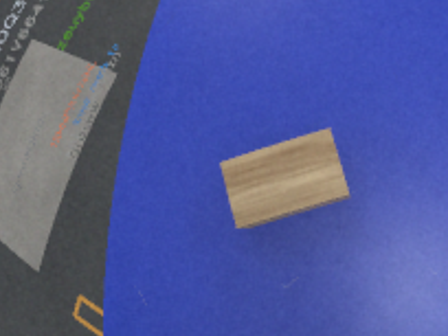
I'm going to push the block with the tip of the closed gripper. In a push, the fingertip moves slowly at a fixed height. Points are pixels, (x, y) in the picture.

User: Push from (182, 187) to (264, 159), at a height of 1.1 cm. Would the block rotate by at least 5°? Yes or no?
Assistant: Yes
